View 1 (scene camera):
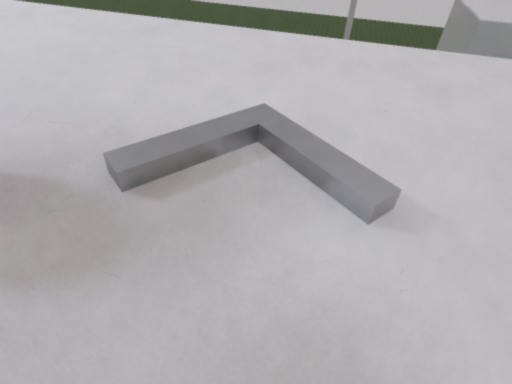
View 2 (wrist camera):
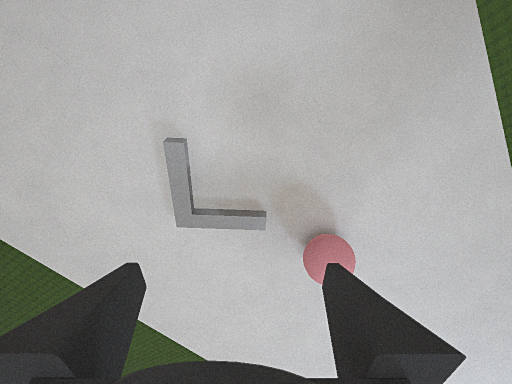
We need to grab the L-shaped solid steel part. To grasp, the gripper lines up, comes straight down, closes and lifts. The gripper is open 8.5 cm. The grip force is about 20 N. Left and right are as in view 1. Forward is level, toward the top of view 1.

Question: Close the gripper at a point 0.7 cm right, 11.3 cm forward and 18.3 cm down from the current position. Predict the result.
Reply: It's held firmly, and lifts cleanly.
